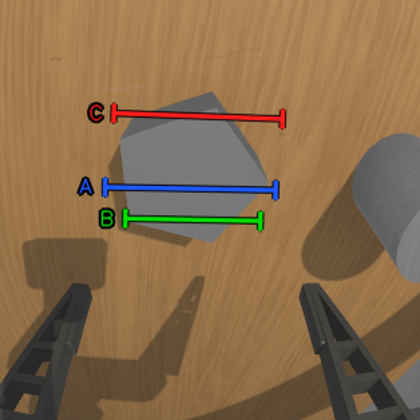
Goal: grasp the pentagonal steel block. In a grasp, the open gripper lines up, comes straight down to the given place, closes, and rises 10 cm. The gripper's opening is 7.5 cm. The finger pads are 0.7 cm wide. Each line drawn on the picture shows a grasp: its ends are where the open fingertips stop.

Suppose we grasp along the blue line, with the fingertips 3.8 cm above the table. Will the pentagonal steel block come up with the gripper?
No.
